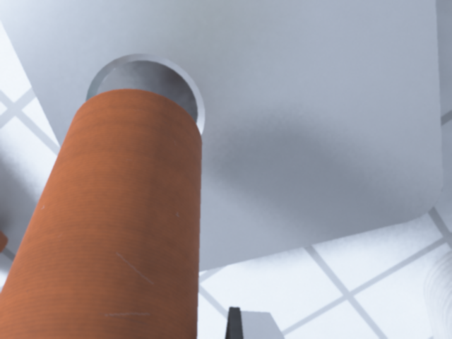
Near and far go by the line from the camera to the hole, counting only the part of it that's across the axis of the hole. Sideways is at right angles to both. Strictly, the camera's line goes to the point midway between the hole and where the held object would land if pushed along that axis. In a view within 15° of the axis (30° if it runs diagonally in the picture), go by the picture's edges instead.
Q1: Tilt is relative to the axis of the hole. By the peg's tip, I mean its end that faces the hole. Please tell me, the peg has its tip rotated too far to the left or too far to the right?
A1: Too far to the left.
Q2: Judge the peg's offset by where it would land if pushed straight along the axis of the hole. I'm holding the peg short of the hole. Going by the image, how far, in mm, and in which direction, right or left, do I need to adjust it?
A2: 2 mm, left
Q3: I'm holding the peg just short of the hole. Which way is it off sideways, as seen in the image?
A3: Right.
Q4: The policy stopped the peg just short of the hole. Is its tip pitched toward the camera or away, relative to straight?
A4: Its tip is pitched toward the camera.
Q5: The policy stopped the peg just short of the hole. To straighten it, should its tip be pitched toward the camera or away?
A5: Its tip should be pitched away from the camera.
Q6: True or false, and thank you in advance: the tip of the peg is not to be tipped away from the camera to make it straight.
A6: False
